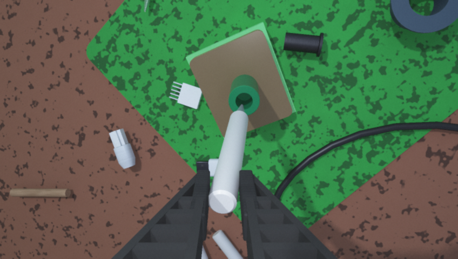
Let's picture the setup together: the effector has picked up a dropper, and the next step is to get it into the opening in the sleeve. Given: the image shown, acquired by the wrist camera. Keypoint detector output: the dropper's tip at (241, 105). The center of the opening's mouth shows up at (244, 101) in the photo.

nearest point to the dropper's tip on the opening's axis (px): (243, 106)
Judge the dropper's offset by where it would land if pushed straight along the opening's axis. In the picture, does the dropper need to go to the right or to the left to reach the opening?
It needs to go to the right.
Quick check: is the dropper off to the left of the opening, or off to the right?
It's off to the left.
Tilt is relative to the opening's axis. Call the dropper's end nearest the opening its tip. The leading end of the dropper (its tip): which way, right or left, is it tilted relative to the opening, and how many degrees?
Right, 3°
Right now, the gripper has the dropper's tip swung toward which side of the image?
Right
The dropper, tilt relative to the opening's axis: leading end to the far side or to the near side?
near side
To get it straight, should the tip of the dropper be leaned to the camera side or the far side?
Lean it 4° to the far side.
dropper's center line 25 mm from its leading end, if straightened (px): (241, 118)
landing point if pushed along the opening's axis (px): (242, 100)
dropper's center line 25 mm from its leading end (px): (238, 120)
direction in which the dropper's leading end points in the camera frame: [0.12, -0.44, 0.89]
